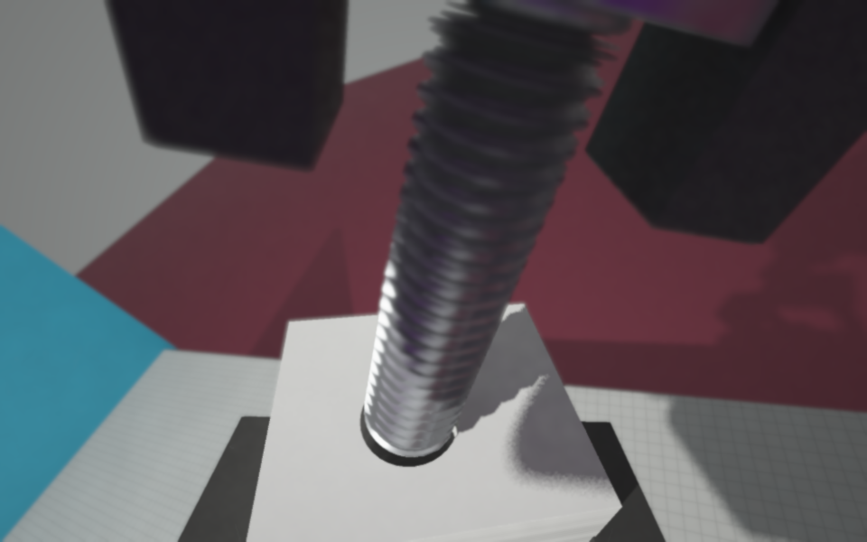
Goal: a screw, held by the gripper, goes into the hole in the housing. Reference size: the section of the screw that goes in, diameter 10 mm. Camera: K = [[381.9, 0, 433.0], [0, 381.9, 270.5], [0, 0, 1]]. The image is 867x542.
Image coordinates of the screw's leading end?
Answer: x=409, y=413
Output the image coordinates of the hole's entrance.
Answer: x=409, y=416
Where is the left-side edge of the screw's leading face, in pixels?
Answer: x=364, y=410
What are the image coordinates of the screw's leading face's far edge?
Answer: x=409, y=375
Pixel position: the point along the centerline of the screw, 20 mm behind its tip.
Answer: x=452, y=269
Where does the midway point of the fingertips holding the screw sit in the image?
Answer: x=479, y=162
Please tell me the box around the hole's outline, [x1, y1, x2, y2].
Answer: [360, 375, 458, 467]
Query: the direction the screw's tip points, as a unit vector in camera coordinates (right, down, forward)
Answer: [-0.20, 0.77, 0.61]
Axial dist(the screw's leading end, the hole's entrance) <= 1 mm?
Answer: Yes
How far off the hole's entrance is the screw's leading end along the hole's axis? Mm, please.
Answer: 0.8 mm
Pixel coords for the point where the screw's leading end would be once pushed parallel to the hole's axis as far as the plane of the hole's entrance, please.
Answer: x=409, y=417
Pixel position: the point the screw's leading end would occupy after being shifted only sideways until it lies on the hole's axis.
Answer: x=409, y=412
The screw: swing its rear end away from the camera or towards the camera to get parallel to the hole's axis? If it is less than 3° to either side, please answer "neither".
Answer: neither
